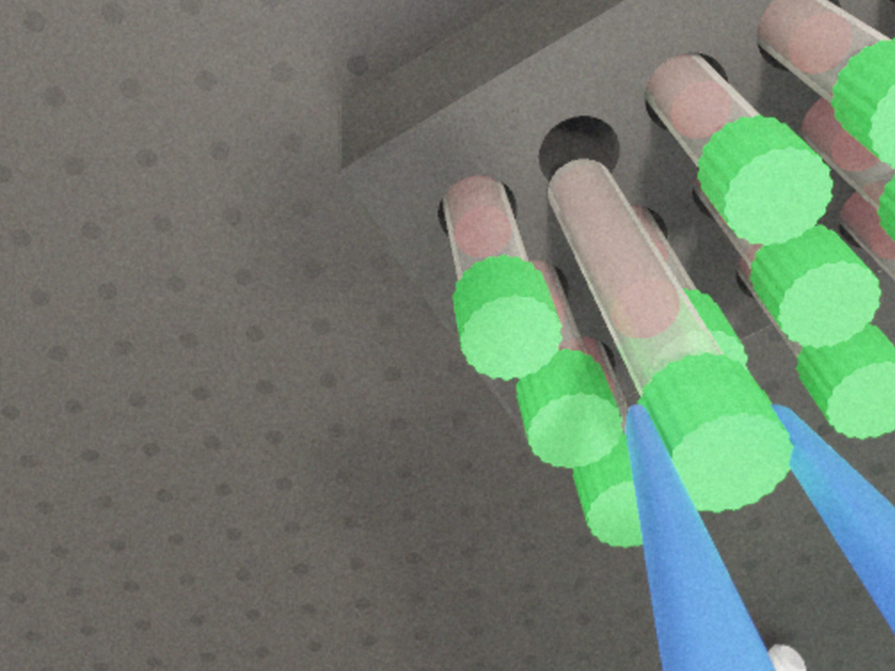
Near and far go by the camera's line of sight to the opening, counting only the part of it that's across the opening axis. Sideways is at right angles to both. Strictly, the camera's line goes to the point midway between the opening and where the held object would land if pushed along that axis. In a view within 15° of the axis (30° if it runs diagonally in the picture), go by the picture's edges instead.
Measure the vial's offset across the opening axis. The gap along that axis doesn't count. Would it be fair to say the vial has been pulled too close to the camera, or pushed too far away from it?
pushed

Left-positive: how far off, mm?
3 mm

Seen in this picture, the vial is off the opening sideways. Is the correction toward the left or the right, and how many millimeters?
Toward the right, 3 mm
